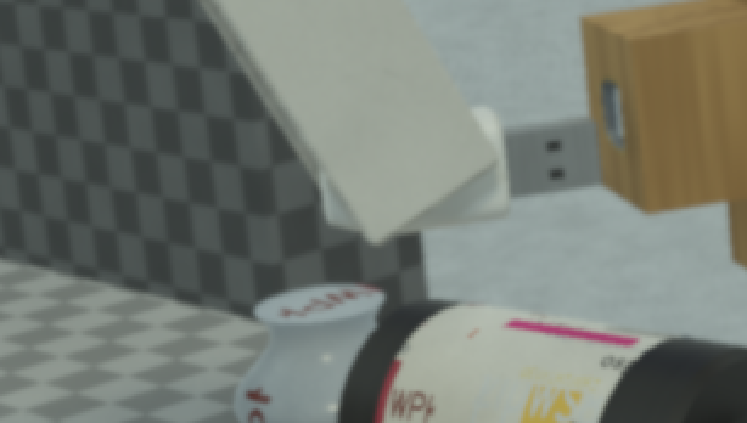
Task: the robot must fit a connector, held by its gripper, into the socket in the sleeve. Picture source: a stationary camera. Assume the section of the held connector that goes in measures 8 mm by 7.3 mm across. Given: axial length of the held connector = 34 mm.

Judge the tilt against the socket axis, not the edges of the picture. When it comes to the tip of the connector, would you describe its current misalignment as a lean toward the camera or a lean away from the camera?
Toward
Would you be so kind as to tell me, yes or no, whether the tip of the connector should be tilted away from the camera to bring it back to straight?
Yes
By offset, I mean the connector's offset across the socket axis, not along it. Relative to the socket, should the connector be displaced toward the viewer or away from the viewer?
Away from the viewer
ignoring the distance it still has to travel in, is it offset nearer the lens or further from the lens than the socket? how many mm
nearer the lens, 5.6 mm
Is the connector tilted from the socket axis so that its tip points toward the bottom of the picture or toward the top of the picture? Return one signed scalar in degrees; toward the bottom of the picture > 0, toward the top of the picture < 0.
+1
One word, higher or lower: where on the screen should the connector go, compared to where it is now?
higher
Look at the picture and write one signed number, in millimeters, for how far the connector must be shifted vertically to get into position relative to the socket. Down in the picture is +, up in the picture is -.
-3.9 mm
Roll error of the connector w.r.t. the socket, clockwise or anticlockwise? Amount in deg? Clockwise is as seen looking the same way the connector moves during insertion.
0°
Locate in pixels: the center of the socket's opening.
(612, 113)
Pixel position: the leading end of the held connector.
(593, 147)
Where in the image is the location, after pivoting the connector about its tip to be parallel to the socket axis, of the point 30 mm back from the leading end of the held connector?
(358, 185)
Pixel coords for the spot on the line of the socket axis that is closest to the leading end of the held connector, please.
(577, 118)
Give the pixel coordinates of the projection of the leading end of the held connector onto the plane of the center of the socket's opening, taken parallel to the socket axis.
(629, 142)
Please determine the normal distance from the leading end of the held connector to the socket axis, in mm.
6.9 mm
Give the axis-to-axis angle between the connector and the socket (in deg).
4°
